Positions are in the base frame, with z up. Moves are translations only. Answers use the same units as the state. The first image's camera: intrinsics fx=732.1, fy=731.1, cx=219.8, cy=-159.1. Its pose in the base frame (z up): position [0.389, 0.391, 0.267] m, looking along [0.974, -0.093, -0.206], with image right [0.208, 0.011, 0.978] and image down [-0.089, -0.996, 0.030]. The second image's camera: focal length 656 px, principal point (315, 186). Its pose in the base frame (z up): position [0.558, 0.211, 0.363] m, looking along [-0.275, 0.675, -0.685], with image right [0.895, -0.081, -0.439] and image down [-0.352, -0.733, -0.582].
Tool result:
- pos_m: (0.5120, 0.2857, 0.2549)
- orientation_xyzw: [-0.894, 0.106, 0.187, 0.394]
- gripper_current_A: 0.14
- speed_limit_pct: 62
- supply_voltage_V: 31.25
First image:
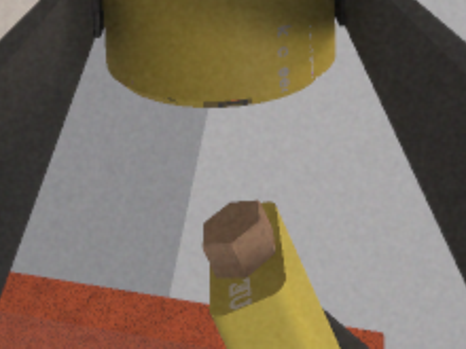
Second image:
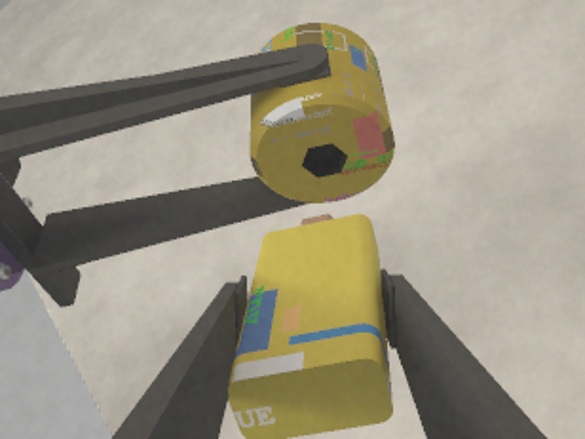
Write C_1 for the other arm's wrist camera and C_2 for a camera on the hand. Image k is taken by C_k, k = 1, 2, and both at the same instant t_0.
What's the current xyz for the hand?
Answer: (0.5120, 0.2857, 0.2549)
